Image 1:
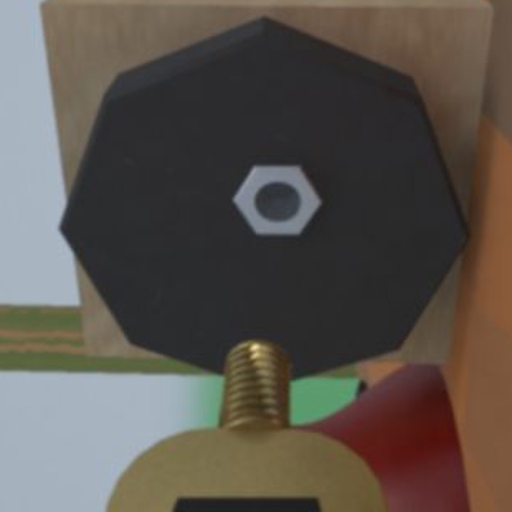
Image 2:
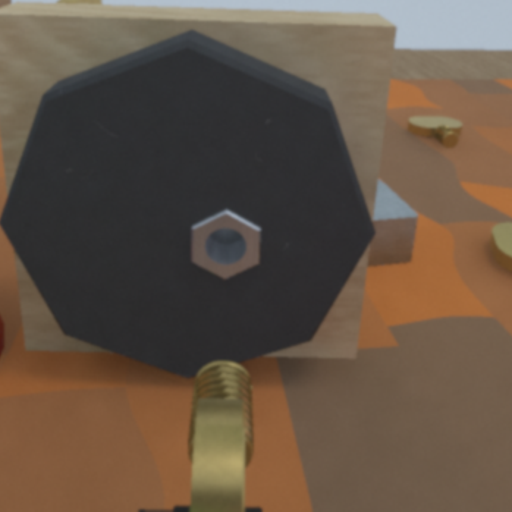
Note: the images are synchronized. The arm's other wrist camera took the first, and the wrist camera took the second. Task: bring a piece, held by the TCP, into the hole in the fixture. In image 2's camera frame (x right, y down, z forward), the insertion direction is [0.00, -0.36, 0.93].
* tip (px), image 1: (258, 364)
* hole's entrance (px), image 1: (277, 202)
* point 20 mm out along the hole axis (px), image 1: (275, 256)
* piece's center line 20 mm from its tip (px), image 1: (250, 482)
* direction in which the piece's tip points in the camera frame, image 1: [0.03, -0.39, 0.92]
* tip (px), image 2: (223, 382)
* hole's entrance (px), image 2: (225, 246)
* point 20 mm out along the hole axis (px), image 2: (223, 293)
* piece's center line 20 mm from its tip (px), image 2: (219, 484)
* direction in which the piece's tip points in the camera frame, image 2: [0.00, -0.37, 0.93]
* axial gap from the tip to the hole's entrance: 48.8 mm
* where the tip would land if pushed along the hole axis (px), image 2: (228, 240)
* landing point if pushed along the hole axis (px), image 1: (270, 199)
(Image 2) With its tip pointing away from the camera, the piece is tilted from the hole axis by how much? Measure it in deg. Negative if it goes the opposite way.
0
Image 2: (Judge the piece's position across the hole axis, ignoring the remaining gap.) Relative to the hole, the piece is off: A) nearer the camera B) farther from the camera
A
